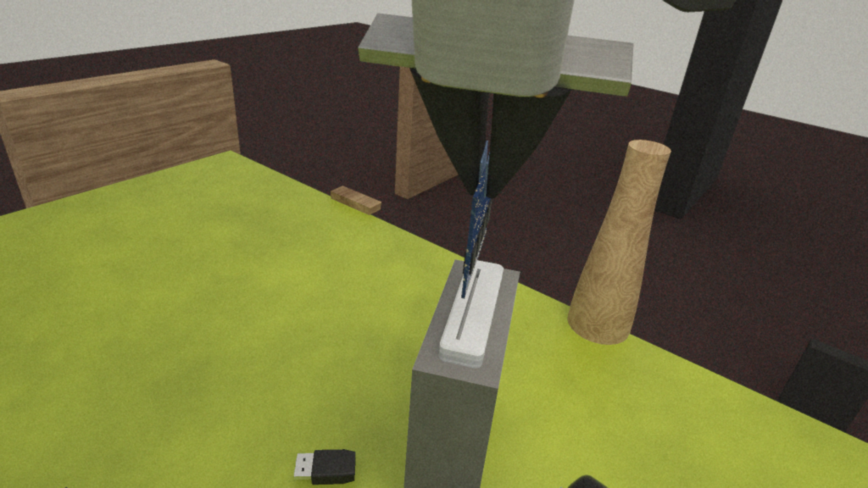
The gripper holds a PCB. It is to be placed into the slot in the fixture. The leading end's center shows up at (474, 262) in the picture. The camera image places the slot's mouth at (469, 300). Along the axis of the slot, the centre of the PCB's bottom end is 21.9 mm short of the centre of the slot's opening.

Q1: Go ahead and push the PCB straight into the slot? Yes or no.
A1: Yes. It's lined up and straight, so slide it straight in.

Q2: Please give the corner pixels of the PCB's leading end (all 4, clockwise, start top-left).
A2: (482, 233), (485, 233), (465, 298), (461, 297)

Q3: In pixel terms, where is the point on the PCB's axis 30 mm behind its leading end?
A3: (482, 204)

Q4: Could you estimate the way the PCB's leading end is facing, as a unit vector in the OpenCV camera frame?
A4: [-0.07, 0.86, 0.51]

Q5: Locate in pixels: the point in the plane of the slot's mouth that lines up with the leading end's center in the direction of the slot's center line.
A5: (469, 300)

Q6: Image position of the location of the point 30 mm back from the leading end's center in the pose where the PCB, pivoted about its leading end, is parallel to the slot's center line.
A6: (482, 204)

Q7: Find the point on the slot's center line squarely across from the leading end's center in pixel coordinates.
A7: (474, 262)
